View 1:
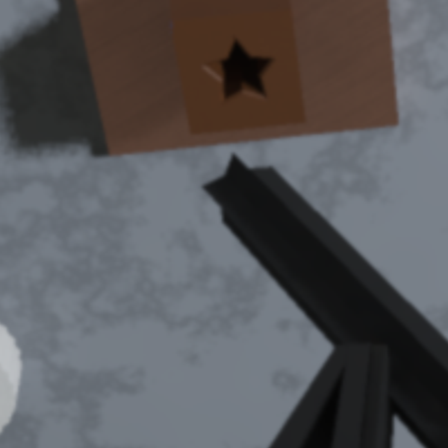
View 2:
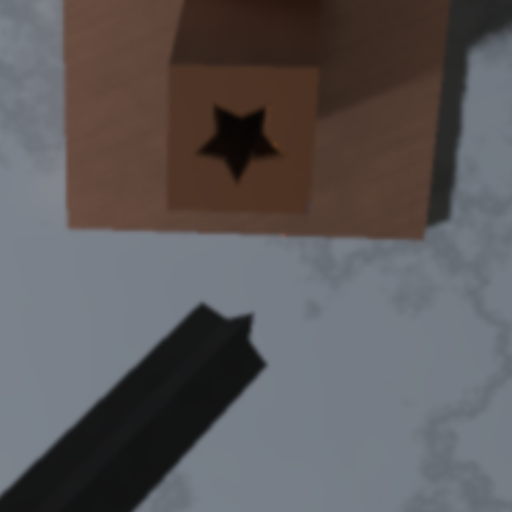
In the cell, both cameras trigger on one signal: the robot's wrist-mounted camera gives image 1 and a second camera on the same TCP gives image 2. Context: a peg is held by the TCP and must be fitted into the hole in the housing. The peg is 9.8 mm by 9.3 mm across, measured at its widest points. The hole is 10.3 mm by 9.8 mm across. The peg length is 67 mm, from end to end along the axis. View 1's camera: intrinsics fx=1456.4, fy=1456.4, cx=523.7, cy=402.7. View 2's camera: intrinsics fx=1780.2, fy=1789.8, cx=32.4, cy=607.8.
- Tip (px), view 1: (238, 187)
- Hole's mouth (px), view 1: (239, 73)
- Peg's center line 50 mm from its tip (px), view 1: (418, 377)
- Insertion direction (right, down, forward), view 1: [-0.18, -0.58, 0.79]
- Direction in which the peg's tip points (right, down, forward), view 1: [-0.52, -0.51, 0.69]
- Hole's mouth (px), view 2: (240, 140)
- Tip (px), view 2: (226, 342)
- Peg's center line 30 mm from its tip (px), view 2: (98, 473)
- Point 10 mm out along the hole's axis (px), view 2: (236, 172)
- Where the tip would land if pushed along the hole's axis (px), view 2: (245, 172)
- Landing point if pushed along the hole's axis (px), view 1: (230, 48)

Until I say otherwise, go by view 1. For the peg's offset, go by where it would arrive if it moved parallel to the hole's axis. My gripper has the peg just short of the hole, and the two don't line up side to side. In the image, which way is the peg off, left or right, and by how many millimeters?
Left, 1.2 mm

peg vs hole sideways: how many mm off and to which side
1.2 mm, left

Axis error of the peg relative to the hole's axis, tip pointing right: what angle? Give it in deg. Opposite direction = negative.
-21

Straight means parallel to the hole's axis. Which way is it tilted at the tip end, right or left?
left

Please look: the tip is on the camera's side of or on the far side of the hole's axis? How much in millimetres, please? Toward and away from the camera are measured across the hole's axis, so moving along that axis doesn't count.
Camera's side, 4.1 mm

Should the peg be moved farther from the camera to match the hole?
Yes

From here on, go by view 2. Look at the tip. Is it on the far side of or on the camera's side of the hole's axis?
Far side

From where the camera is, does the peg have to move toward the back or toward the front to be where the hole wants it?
front
